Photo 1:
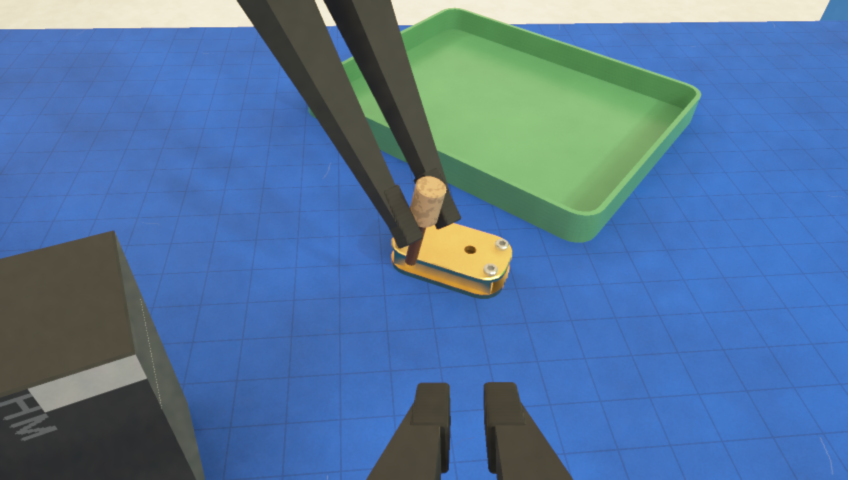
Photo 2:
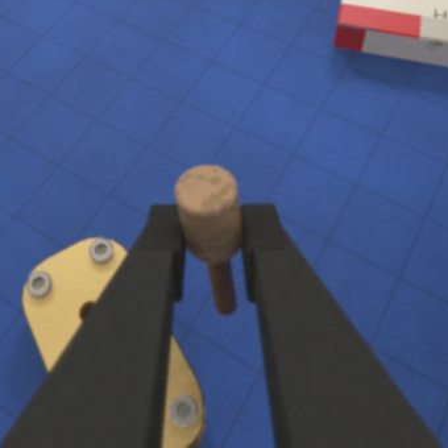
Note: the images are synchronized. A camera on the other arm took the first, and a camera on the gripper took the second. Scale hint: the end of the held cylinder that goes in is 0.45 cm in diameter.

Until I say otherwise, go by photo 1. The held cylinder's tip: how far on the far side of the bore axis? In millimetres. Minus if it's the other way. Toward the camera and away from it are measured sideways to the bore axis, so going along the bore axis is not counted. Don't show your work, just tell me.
-19
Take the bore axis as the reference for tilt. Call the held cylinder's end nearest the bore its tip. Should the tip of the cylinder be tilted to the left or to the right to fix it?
The tip should be tilted to the right.
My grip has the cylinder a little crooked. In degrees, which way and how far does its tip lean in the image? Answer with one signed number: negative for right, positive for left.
9.1°
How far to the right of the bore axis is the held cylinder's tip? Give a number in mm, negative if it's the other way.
-23
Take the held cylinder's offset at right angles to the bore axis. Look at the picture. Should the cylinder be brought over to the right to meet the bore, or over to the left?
right
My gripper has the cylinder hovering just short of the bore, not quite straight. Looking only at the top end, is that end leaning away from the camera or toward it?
Toward the camera.
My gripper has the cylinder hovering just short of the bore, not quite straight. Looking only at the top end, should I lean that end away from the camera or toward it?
Away from the camera.
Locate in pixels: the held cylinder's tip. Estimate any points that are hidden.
(410, 262)
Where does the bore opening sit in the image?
(470, 249)
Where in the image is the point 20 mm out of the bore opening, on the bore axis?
(475, 212)
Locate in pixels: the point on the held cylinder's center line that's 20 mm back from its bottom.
(420, 225)
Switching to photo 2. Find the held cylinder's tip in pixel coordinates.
(226, 306)
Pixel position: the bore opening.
(90, 312)
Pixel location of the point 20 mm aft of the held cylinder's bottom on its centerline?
(216, 251)
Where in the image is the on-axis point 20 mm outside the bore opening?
(74, 276)
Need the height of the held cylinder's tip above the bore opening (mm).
9
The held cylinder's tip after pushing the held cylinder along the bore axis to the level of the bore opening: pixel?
(226, 321)
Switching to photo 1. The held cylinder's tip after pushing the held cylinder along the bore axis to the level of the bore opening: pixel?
(409, 278)
